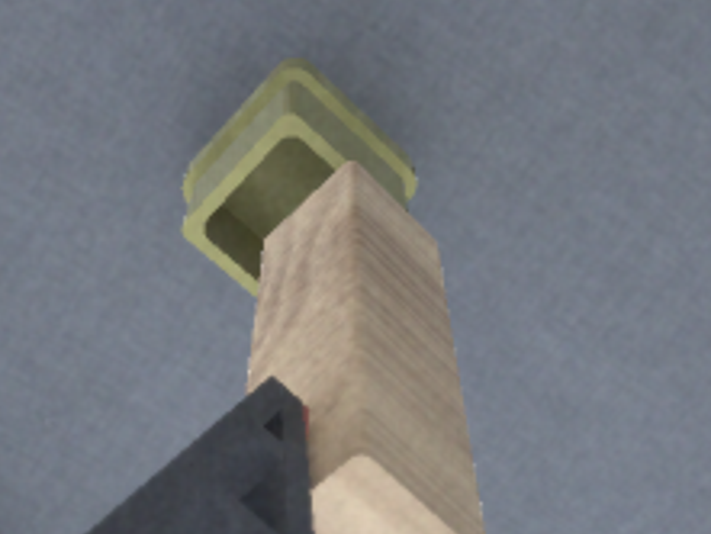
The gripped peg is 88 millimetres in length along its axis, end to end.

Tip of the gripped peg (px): [350, 245]
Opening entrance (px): [295, 227]
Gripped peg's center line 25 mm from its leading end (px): [352, 311]
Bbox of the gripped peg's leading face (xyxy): [259, 156, 441, 328]
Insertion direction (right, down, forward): [-0.01, -0.51, 0.86]
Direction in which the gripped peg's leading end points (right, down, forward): [-0.01, -0.53, 0.85]
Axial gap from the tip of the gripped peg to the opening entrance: 3.6 mm
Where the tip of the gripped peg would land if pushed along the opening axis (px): [350, 237]
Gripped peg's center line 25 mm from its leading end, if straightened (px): [351, 307]
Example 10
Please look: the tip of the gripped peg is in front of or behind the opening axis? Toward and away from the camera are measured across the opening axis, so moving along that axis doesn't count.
Behind
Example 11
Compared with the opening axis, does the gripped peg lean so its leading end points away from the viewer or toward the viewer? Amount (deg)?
Toward, 1°
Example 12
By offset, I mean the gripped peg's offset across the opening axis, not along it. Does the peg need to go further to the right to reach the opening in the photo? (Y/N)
N
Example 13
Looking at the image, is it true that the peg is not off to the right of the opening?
No
